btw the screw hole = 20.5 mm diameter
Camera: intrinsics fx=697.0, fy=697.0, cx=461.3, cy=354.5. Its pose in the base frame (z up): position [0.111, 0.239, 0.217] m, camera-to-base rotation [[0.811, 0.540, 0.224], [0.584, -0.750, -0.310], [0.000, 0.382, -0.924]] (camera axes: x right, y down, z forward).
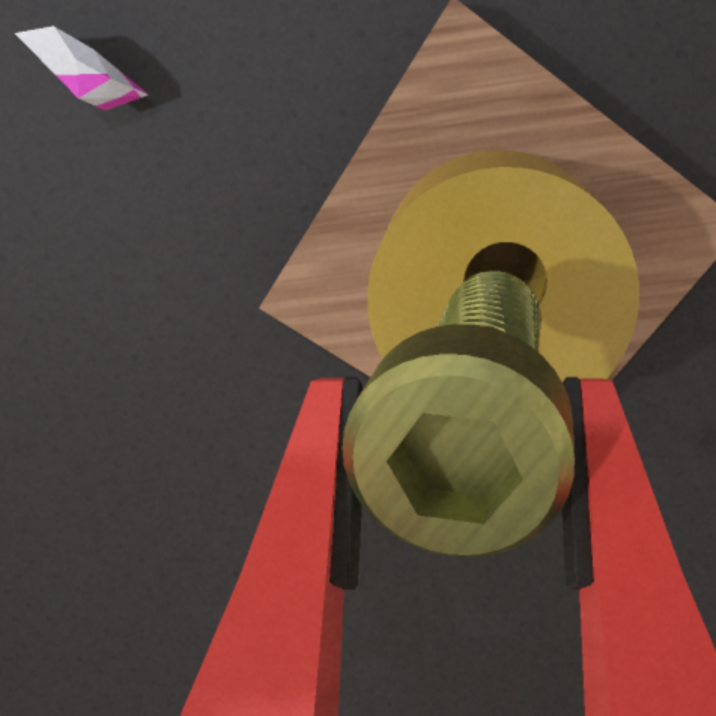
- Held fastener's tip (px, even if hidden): x=494, y=314
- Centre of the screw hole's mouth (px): x=505, y=283
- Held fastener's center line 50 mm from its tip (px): x=465, y=426
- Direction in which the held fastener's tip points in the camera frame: [0.13, -0.38, 0.92]
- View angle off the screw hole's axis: 17.0 degrees
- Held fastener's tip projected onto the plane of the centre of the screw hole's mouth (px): x=489, y=281
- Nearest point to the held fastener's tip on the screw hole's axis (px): x=511, y=315
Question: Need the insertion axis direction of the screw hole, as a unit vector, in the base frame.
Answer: [0.00, 0.00, -1.00]
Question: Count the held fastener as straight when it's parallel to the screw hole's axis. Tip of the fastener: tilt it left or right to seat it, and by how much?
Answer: Left by 7.2°
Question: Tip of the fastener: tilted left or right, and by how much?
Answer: Right by 7.2°
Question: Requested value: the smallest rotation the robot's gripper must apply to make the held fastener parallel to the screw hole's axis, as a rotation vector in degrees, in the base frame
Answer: [-4, 6, 0]
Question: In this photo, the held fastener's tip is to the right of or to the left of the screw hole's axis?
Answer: Left
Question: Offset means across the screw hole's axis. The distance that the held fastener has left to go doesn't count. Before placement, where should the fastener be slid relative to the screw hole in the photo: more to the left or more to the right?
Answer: It should be slid more to the right.
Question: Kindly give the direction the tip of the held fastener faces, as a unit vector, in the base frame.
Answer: [0.10, 0.07, -0.99]
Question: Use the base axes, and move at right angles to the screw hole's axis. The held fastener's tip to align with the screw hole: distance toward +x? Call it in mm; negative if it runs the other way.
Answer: 3
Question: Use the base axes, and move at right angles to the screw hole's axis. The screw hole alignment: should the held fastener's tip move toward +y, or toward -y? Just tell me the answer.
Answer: +y
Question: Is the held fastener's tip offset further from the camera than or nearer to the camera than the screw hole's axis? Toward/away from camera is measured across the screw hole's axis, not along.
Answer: Nearer
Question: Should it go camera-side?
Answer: No.
